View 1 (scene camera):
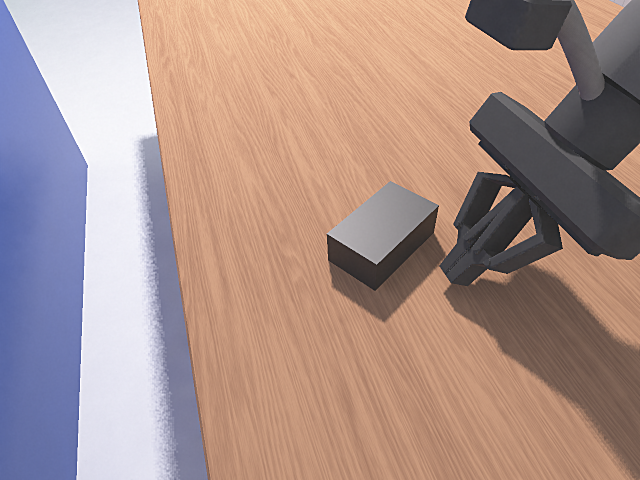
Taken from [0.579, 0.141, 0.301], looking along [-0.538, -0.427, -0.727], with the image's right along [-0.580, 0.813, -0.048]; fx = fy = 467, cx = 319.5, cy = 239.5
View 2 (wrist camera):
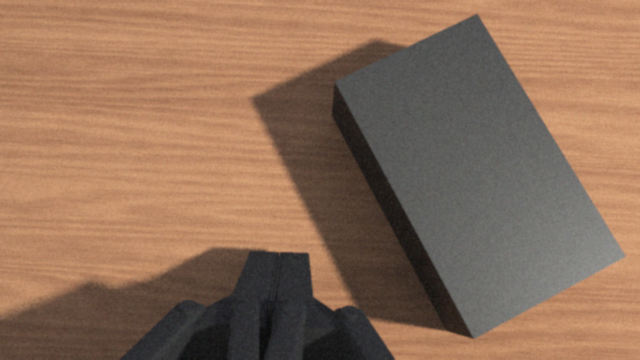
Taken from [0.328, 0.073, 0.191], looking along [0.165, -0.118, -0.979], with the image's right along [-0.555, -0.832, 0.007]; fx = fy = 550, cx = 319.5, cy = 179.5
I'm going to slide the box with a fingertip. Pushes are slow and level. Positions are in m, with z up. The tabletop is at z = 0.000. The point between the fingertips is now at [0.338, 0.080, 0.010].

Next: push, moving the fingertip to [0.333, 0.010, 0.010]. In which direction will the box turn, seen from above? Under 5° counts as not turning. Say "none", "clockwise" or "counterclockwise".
none

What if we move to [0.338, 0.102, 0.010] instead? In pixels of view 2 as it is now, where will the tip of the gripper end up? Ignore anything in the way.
[223, 317]

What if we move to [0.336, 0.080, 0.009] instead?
[283, 286]

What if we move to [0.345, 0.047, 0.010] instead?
[352, 206]

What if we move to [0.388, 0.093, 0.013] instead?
[166, 175]

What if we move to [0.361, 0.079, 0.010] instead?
[246, 219]
